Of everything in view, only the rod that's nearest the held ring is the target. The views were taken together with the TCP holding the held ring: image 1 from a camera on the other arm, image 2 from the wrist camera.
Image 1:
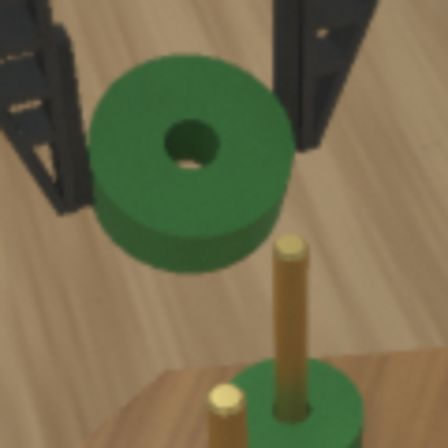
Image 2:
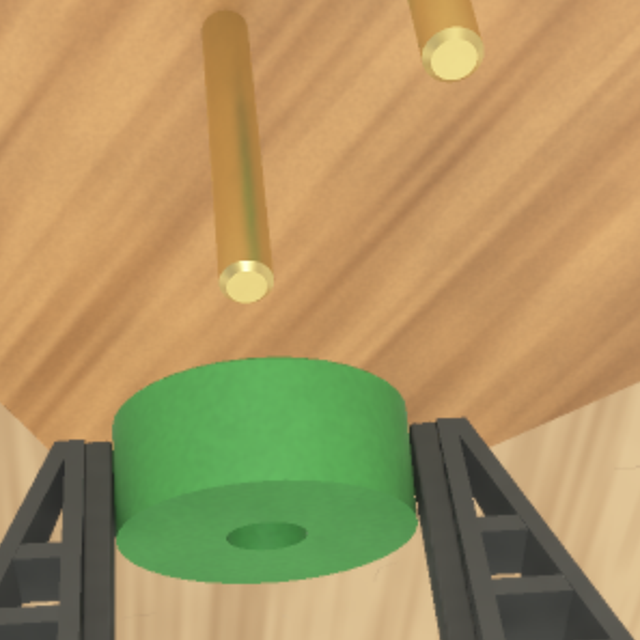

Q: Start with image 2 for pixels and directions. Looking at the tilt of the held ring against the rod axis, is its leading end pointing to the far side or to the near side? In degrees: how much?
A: Near side, 22 deg
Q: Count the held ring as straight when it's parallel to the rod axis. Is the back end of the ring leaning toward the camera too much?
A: No
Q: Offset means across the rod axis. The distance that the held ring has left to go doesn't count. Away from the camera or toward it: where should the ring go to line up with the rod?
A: Away from it
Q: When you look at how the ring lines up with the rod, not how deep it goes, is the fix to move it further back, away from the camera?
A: Yes
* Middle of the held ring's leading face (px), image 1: [186, 185]
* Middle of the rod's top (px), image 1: [225, 396]
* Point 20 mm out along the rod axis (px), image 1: [220, 304]
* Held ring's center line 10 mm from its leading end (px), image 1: [191, 149]
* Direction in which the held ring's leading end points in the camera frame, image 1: [-0.11, 0.30, 0.95]
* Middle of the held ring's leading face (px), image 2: [259, 420]
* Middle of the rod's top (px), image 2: [246, 287]
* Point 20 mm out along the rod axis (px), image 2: [257, 410]
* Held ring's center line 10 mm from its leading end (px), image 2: [265, 520]
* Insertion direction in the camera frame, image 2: [-0.05, -0.75, 0.66]
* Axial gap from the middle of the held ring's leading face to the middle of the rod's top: 33 mm
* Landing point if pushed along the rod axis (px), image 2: [240, 205]
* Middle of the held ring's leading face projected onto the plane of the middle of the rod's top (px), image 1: [198, 346]
